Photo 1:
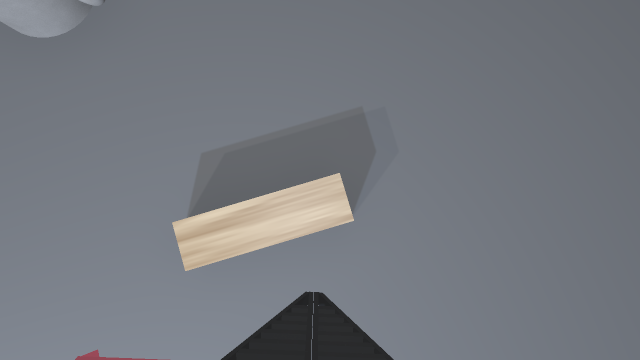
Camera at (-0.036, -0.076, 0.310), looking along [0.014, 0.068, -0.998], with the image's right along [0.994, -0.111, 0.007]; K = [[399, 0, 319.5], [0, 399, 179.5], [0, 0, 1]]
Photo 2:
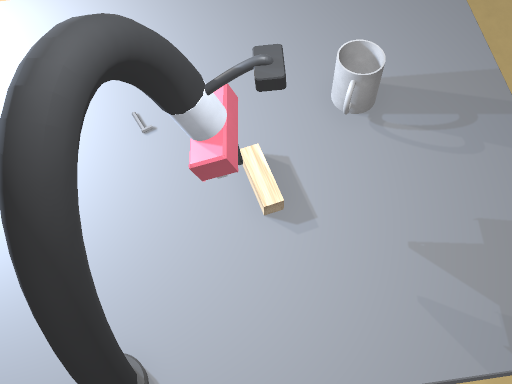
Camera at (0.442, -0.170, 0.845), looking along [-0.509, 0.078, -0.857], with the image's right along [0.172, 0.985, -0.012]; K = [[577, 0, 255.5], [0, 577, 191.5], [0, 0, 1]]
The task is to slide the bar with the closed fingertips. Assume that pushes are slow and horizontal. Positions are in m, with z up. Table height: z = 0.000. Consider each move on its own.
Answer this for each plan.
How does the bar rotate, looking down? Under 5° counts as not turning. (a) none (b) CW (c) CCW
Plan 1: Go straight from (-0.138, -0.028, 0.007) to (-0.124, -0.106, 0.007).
c
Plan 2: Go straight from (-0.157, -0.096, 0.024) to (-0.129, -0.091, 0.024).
a
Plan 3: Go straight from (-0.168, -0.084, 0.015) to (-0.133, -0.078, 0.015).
a
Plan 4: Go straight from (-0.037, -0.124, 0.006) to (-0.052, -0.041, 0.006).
c
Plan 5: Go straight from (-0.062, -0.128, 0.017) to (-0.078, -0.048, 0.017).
c
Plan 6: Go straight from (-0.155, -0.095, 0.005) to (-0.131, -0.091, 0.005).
a
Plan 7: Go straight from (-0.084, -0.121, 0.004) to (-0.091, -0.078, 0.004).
b
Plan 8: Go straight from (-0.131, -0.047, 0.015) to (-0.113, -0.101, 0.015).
c
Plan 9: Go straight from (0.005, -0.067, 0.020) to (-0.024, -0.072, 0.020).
a
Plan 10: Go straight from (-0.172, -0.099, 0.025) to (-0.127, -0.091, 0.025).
a
